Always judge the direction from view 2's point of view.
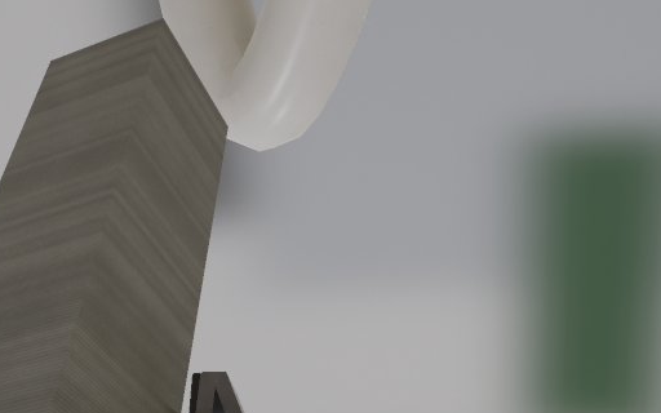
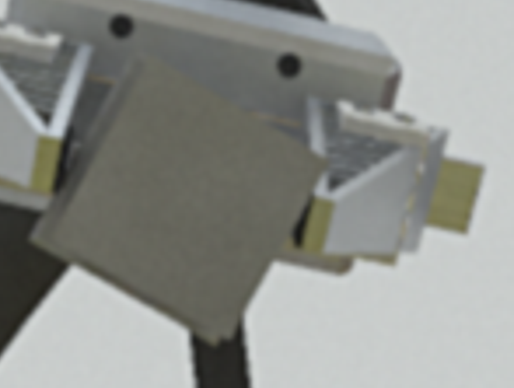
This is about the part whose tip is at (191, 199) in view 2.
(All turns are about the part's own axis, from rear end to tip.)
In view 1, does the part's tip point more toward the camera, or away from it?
Away

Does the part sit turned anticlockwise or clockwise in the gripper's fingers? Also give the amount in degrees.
Clockwise, 17°
